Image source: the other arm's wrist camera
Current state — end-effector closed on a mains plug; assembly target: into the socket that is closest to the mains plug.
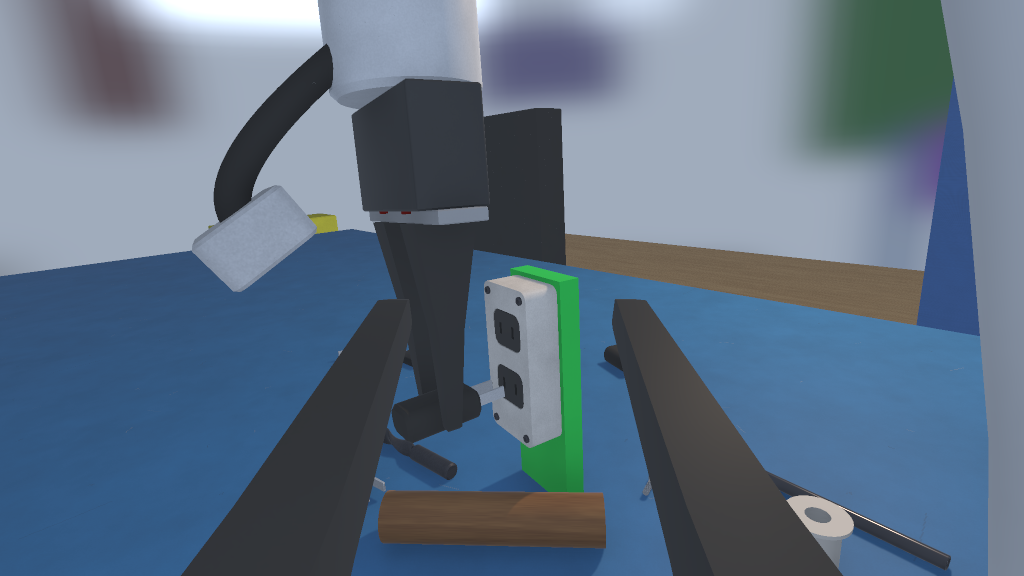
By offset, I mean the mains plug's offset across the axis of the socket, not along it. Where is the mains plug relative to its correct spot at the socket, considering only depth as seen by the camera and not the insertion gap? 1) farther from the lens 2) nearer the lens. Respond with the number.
2
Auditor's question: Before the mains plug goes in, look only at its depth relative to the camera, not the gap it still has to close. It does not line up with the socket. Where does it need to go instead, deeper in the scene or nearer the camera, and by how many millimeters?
Deeper in the scene, 3.8 mm
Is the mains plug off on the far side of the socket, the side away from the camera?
No
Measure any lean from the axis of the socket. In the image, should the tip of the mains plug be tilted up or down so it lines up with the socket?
down
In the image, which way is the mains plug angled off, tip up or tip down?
Tip up
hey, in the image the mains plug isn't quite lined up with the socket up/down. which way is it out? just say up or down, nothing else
up
